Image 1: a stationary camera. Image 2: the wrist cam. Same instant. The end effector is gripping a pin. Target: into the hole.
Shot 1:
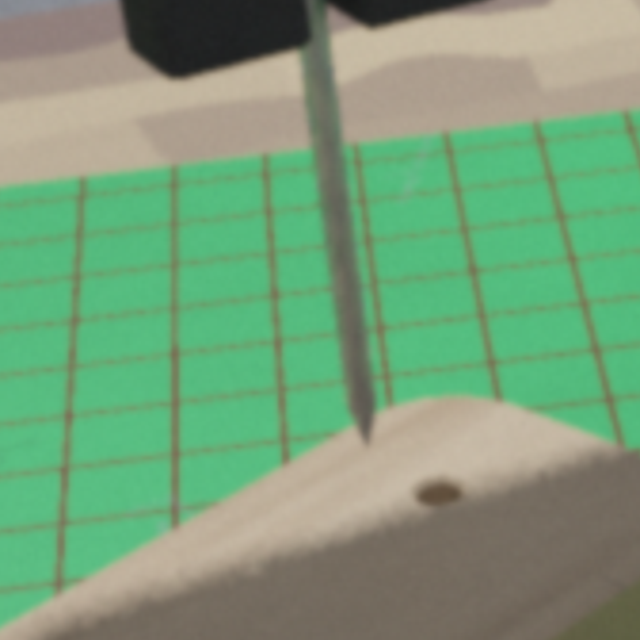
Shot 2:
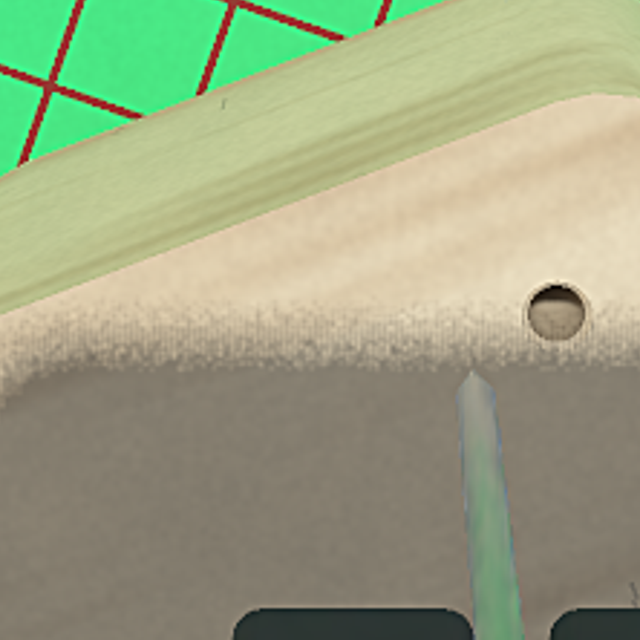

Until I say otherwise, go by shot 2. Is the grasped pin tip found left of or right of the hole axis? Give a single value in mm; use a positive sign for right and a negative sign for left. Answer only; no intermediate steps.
-5.0
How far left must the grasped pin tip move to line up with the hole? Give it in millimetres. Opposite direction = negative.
-5.0
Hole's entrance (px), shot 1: (438, 490)
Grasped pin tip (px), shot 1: (367, 445)
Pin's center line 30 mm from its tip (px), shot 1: (310, 19)
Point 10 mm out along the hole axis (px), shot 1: (423, 361)
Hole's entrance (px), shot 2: (557, 316)
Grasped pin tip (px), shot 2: (473, 372)
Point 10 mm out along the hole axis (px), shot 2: (572, 396)
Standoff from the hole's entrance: 5.5 mm
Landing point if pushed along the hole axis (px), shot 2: (469, 329)
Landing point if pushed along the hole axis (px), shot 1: (377, 516)
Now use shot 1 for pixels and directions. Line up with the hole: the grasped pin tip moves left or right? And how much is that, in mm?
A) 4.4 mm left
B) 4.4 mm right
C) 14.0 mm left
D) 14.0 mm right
B
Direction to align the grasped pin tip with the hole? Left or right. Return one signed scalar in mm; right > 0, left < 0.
4.4
